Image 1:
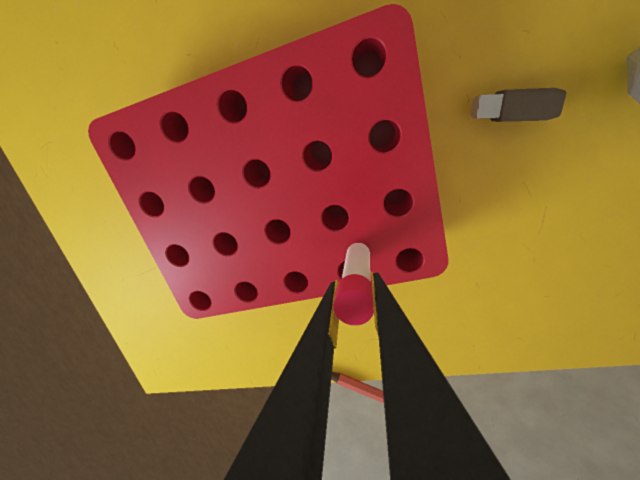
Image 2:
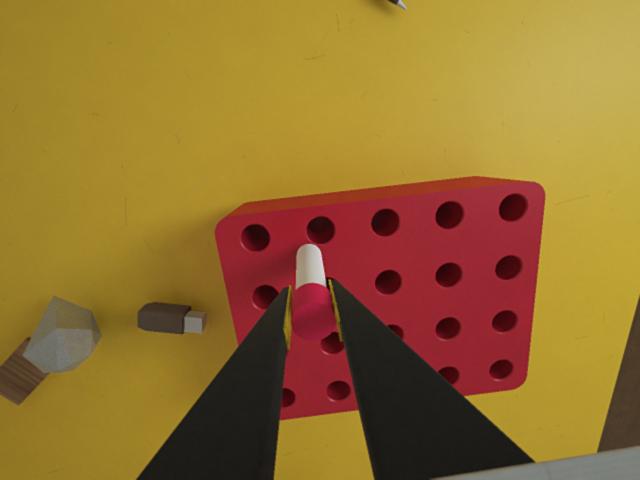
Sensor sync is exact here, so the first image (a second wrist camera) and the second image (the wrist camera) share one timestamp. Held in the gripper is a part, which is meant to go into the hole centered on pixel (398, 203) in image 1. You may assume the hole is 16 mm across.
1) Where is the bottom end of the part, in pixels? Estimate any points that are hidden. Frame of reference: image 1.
(358, 253)
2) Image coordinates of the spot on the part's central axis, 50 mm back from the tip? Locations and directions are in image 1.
(355, 292)
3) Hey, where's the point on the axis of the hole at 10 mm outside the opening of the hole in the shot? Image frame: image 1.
(400, 208)
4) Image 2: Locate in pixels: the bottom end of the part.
(308, 254)
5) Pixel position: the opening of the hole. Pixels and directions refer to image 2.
(265, 298)
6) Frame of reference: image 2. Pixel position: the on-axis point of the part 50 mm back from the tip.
(312, 302)
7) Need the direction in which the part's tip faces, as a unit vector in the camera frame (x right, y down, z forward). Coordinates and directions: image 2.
[-0.06, -0.34, 0.94]
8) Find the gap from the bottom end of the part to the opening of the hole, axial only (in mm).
1.6 mm
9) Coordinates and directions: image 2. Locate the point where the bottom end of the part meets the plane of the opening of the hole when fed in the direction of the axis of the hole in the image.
(308, 253)
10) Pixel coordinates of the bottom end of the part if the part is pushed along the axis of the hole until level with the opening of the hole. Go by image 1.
(358, 251)
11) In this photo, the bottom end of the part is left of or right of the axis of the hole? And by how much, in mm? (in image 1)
left, 26.6 mm
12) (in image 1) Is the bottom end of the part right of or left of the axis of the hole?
left
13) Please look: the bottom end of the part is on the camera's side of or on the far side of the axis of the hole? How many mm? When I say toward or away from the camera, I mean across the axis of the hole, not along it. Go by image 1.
far side, 26.6 mm
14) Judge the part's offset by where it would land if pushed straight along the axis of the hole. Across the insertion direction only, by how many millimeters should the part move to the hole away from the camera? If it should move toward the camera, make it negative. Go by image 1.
-26.6 mm
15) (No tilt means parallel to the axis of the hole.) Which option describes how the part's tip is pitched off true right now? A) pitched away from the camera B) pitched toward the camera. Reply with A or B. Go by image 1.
A
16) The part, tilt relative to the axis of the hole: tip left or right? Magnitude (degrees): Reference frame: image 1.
0°
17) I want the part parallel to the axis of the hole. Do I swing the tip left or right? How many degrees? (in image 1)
0°
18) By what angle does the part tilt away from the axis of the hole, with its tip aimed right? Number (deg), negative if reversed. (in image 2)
-1
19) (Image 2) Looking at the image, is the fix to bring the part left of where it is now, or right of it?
The fix is to bring it left.
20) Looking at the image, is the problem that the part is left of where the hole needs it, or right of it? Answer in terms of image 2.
It's right of it.
